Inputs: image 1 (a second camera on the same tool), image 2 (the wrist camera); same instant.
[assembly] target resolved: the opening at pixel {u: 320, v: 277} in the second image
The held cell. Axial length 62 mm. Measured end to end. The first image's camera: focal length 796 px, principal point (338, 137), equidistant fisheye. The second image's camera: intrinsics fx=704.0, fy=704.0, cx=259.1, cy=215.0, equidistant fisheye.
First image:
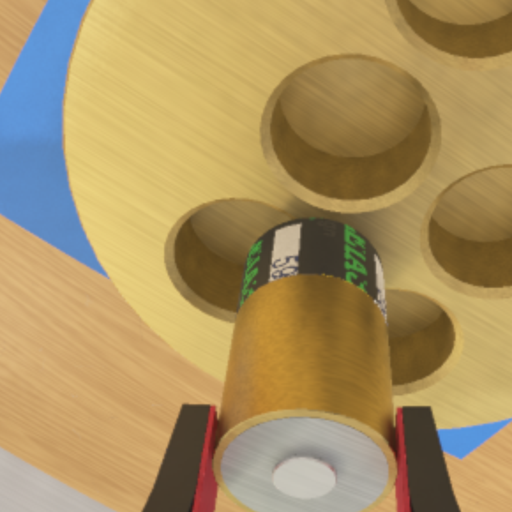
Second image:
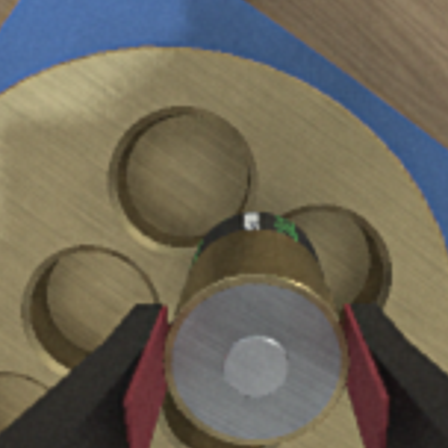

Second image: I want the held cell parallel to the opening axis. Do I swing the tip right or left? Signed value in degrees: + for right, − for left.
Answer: -2.0
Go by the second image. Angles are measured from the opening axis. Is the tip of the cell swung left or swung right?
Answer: It's swung right.
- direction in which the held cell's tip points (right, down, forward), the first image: [0.00, -0.44, 0.90]
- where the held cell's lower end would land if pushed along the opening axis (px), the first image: (313, 272)
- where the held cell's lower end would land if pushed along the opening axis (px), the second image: (255, 273)
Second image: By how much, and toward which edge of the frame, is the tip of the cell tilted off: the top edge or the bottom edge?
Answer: 3.4° toward the top edge
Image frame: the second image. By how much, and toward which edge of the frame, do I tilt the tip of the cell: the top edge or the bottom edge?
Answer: 3.4° toward the bottom edge
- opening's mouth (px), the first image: (243, 265)
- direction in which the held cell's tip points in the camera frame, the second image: [-0.01, -0.18, 0.98]
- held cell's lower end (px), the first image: (313, 275)
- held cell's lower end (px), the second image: (255, 274)
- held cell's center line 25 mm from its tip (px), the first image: (310, 344)
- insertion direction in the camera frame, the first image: [0.04, -0.49, 0.87]
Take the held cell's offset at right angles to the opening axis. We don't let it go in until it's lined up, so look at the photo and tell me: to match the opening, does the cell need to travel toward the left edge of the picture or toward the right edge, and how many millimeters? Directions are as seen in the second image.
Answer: Toward the right edge, 17 mm
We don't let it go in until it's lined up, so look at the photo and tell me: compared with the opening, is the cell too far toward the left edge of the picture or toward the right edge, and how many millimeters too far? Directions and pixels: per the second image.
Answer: Toward the left edge, 17 mm
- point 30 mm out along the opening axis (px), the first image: (224, 353)
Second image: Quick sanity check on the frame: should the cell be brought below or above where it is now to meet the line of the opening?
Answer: Below
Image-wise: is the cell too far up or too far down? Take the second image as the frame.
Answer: Too far up
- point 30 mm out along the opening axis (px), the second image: (337, 306)
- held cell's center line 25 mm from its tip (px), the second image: (255, 303)
